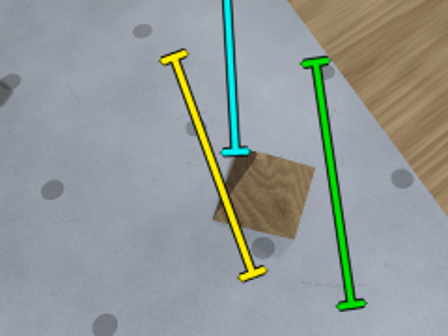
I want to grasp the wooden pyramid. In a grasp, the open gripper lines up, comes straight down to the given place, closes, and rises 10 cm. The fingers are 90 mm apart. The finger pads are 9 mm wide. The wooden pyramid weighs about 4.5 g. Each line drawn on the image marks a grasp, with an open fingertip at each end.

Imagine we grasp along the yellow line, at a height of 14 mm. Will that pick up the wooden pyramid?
No.
